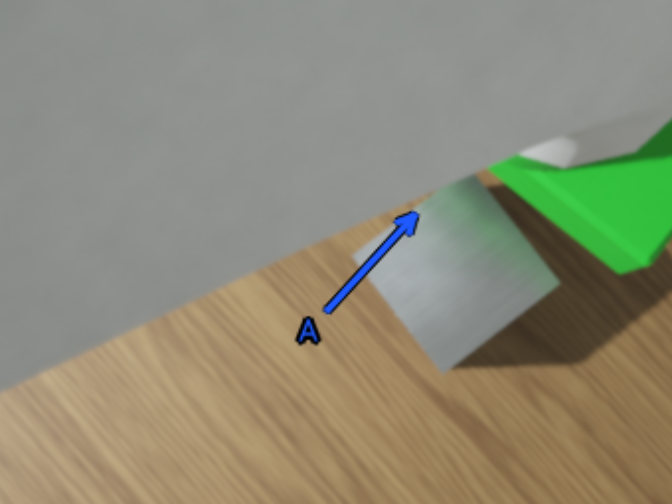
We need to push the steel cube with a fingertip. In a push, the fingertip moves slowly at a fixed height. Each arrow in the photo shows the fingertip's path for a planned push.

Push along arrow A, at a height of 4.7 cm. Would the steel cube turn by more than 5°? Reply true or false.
true
